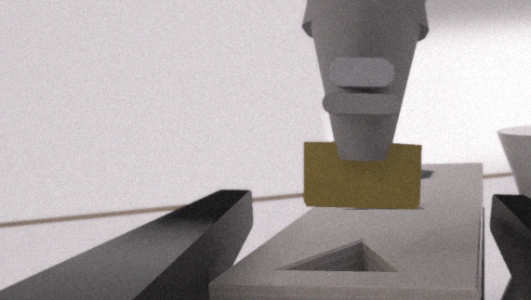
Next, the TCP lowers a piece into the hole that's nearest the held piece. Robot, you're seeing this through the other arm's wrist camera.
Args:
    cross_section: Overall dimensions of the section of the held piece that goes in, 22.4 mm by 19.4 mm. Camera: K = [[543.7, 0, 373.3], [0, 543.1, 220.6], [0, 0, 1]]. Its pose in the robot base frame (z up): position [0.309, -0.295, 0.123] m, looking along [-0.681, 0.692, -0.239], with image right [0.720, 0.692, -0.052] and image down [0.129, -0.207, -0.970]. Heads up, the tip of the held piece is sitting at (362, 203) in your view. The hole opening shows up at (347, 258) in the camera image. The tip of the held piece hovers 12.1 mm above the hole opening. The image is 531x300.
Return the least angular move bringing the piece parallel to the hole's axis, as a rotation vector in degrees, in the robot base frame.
[6, 0, 0]

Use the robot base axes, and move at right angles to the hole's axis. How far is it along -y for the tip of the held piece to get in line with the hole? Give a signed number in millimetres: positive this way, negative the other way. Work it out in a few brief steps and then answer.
Move right ≈ -3.9 mm, along [0.69, 0.73, 0.00]
Move to the far side ≈ 1.5 mm, along [-0.73, 0.69, 0.00]
y: -3.9 × 0.73 + 1.5 × 0.69 = -1.8 mm
Answer: 1.8

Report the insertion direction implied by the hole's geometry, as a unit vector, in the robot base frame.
[0.00, 0.00, -1.00]

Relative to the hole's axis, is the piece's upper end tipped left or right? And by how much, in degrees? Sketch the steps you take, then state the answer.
Tip at (362, 203)
30 mm back along its center line: (365, 51)
If it were straight, that would be at (353, 50)
The difference has a component of 12.3 px right
At about 5.16 px/mm, that's 12.3 / 5.16 = 2.4 mm
Its upper end leans asin(2.4 / 30) = 5° that way, so its tip points left
Answer: Right, 5 degrees

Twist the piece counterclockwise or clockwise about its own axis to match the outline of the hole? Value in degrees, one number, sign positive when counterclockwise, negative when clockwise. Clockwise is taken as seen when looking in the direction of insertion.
-11

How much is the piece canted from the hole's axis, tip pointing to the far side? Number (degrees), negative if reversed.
-4

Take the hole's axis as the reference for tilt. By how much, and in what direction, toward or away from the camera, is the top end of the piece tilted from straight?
4° away from the camera

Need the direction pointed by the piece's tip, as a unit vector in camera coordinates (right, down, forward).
[-0.02, 0.99, 0.17]

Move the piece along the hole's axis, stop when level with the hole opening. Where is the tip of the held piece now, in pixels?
(365, 259)

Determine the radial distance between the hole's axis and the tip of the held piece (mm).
4.1 mm

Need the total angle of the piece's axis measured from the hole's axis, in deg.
6 degrees
